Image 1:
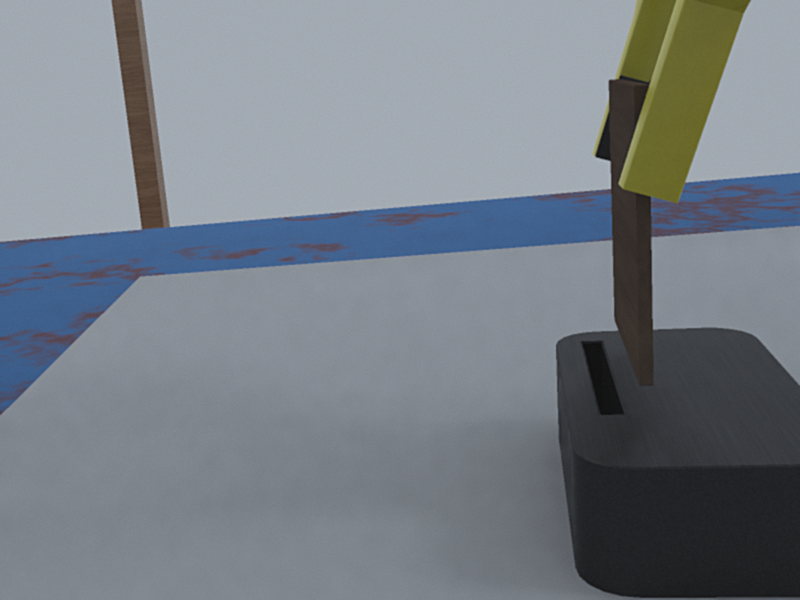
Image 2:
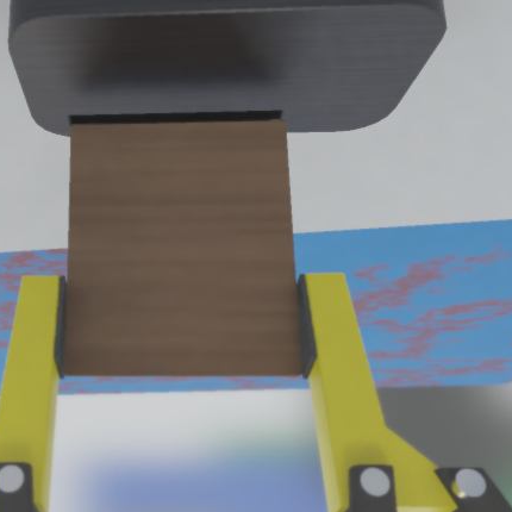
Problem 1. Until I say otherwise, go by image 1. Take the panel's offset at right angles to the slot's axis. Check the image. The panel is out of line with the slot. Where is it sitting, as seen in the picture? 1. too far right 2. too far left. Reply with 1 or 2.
1
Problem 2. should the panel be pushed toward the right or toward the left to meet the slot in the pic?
toward the left
